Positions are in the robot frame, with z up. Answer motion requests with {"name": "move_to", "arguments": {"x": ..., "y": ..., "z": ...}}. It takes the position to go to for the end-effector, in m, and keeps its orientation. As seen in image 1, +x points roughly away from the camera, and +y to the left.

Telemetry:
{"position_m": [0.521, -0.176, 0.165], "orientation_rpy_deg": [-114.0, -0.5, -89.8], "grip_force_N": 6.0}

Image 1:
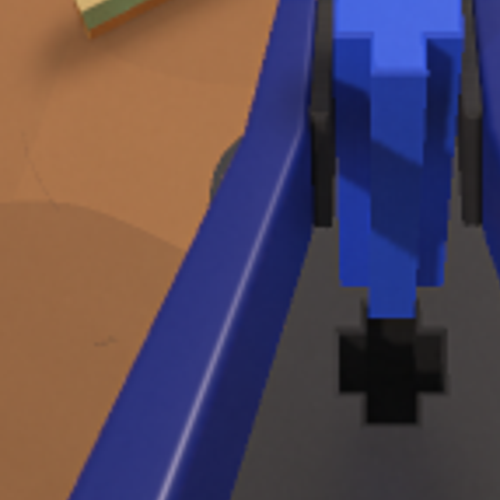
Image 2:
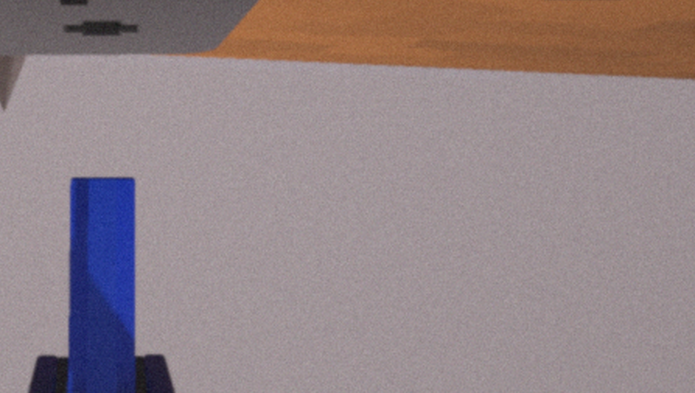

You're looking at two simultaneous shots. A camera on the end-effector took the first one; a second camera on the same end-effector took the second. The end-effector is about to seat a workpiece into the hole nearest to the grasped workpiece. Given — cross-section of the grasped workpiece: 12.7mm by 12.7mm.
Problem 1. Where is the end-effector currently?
[0.521, -0.176, 0.165]
